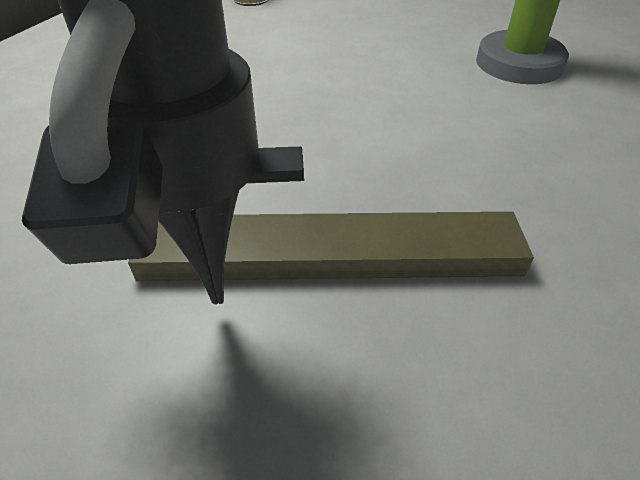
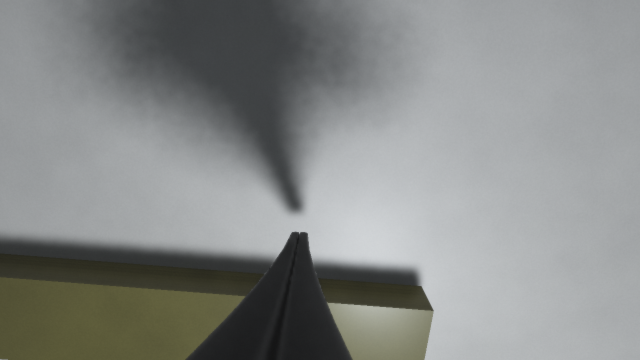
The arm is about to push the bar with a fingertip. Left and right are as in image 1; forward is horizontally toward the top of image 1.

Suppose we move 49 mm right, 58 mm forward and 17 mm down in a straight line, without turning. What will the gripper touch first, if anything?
The bar
